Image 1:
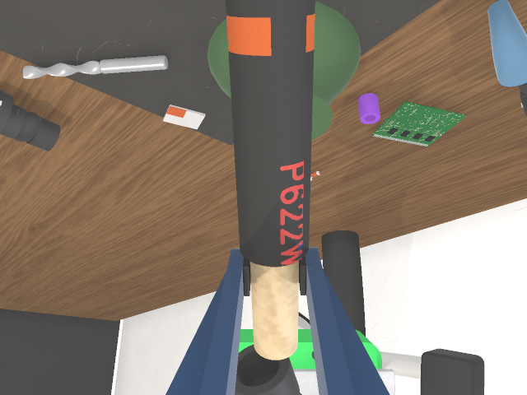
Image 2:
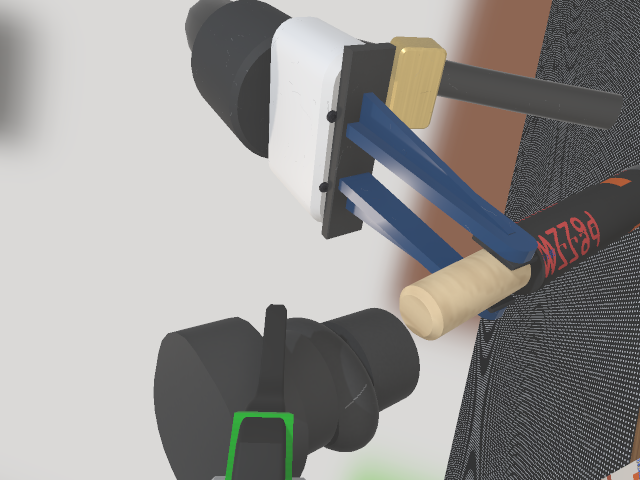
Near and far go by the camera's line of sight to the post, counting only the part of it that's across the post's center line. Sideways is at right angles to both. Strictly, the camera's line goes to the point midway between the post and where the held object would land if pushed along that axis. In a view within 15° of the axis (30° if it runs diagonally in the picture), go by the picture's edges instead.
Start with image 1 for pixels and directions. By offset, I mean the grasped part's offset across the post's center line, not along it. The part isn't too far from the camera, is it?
Yes, it is.

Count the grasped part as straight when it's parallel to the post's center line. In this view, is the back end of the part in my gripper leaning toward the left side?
No

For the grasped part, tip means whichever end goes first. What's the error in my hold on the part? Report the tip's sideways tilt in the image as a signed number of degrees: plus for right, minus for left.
-14°

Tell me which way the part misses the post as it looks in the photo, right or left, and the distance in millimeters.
Left, 7.2 millimeters

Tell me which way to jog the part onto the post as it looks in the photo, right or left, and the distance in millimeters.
Right, 7.2 millimeters
